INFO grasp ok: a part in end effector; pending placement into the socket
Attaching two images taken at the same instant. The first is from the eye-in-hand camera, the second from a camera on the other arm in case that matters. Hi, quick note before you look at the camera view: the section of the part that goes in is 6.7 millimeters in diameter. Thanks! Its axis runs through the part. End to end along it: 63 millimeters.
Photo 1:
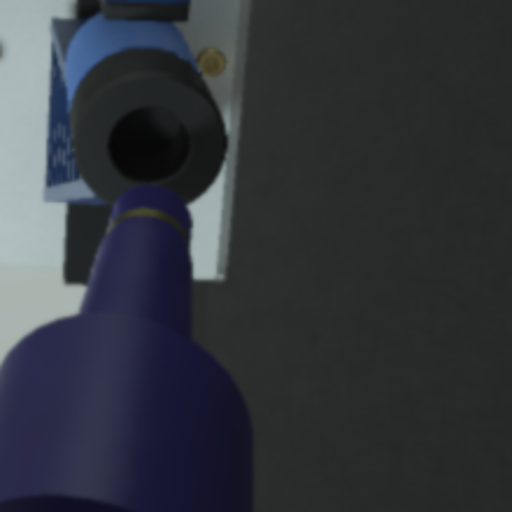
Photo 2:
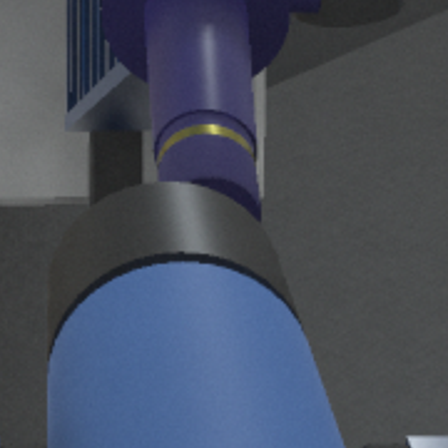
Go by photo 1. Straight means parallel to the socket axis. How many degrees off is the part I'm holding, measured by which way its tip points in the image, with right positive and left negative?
11°

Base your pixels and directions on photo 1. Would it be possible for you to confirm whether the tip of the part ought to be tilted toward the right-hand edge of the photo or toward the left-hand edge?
It ought to be tilted toward the left-hand edge.

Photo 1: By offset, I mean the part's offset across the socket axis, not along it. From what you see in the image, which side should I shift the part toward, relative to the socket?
The right

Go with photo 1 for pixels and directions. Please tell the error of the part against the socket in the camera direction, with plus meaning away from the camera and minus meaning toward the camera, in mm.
+3 mm

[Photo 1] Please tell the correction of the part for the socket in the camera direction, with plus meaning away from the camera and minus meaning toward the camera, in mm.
-3 mm
